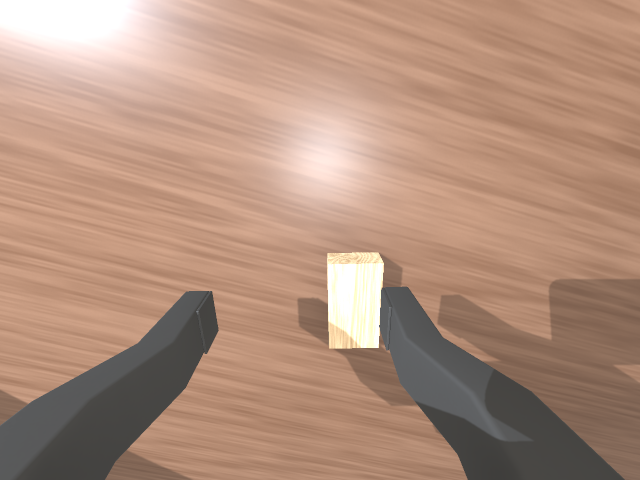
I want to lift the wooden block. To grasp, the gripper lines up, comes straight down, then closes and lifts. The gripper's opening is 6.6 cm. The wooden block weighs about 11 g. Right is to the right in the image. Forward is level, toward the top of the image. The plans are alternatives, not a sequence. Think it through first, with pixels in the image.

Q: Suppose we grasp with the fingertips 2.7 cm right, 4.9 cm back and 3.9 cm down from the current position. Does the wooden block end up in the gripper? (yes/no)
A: Open fingertips: (293, 345) and (407, 342)
Their height above the table: 0.5 cm
Way in: clear.
The fingers overlap it by 0.9 cm from their tips.
Width at the pads: 2.6 cm
Once gripped, the pads press on it head-on.
Weight: about 11 g
Center of mass: (353, 301), 2.4 cm horizontally from the middle of where it's gripped
The pads can hold that.
Answer: yes

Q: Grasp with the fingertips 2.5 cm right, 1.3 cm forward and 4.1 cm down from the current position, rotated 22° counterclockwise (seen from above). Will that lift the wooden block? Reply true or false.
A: Open fingertips: (293, 265) and (413, 218)
Their height above the table: 0.3 cm
Way in: clear.
The fingers overlap it by 1.1 cm from their tips.
They meet a corner or a slope.
That's too steep for friction to hold.
Answer: false
